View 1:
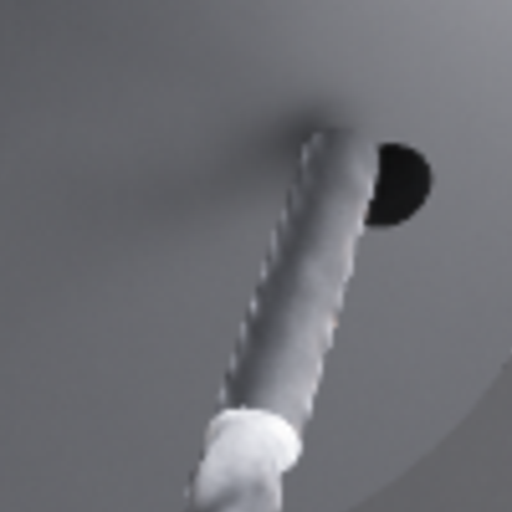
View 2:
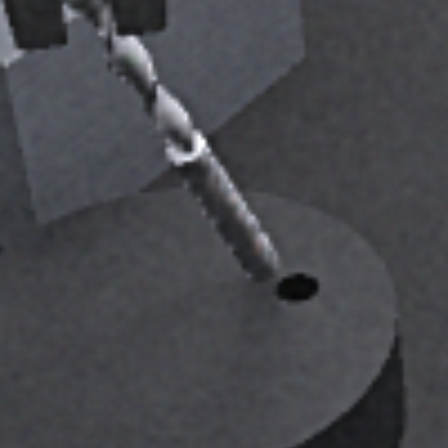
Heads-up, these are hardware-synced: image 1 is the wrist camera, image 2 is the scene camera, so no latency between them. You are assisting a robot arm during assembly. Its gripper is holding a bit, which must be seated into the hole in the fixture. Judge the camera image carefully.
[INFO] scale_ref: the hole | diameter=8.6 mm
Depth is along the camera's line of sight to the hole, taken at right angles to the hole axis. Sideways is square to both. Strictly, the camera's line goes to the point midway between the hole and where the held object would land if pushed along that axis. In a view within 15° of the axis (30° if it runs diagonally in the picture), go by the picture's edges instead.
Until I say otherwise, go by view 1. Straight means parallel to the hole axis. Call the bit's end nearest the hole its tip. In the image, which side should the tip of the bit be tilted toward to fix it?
Left

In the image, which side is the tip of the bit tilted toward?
Right

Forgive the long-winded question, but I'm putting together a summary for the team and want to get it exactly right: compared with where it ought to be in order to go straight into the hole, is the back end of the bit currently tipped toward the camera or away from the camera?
Away

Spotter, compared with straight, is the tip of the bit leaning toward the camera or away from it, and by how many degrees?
Toward the camera, 2°

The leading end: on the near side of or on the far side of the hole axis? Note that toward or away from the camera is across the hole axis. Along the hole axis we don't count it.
near side
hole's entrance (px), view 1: (386, 186)
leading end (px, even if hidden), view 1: (342, 156)
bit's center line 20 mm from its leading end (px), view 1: (301, 287)
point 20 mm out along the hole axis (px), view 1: (432, 280)
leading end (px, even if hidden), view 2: (265, 268)
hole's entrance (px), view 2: (296, 288)
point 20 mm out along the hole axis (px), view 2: (286, 204)
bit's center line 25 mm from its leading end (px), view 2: (215, 193)
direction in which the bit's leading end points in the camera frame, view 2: [0.31, 0.52, 0.80]
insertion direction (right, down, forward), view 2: [0.07, 0.76, 0.65]
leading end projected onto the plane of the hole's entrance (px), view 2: (266, 280)
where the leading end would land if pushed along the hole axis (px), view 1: (337, 145)
